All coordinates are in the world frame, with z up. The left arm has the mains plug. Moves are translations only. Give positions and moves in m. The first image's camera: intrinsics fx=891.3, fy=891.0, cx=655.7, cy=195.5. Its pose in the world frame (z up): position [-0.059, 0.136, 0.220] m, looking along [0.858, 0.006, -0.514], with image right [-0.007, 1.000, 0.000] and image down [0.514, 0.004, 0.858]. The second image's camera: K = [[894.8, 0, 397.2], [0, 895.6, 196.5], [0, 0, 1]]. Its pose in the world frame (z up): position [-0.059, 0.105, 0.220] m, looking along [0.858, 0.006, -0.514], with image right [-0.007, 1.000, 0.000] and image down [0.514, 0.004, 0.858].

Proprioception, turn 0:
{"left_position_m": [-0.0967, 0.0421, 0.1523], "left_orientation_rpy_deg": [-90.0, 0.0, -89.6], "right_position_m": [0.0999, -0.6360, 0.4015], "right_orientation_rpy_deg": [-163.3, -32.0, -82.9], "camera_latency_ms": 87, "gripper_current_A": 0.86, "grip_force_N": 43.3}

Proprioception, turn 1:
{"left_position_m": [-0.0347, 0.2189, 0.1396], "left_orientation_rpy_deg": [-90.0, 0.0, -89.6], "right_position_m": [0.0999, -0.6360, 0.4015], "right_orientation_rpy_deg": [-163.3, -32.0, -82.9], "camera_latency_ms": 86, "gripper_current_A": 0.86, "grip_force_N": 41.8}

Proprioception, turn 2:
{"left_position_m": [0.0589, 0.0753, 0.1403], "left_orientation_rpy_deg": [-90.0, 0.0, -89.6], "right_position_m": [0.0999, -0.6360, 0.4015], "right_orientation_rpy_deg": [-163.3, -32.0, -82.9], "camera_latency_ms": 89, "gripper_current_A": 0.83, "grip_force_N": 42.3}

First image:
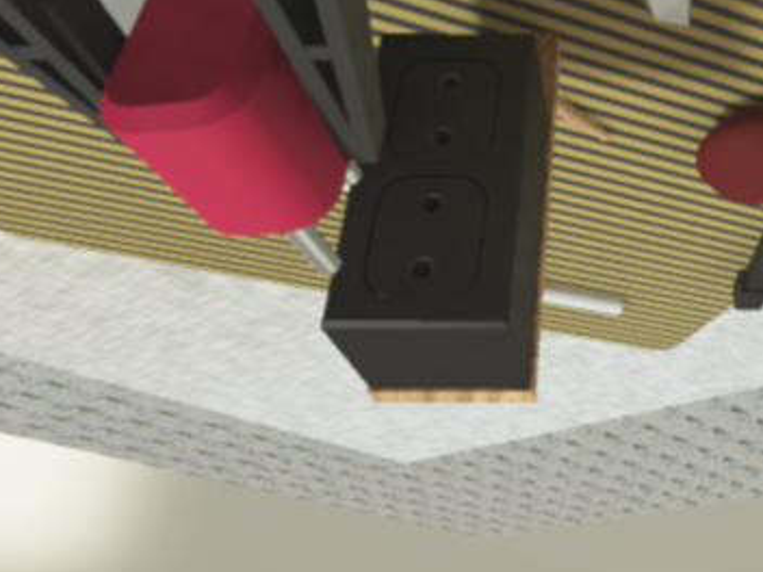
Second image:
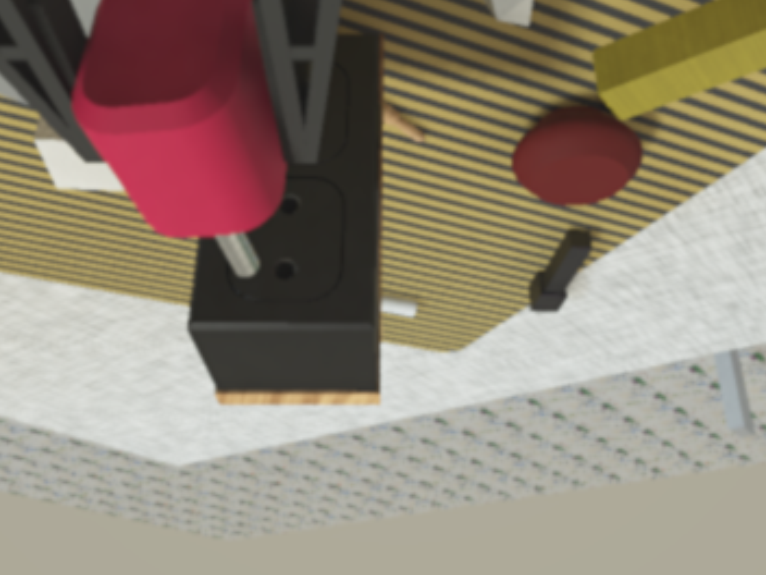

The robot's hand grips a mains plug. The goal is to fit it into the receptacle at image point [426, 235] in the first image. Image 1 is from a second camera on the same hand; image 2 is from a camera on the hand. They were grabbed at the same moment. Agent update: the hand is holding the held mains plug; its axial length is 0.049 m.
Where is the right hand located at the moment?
[0.0999, -0.6360, 0.4015]
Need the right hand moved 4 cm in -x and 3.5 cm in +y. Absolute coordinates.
[0.0599, -0.6010, 0.4015]
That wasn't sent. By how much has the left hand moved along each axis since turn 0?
[0.1556, 0.0332, -0.0120]
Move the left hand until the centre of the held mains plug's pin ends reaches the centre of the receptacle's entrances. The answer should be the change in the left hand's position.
[0.0631, -0.0020, -0.0310]
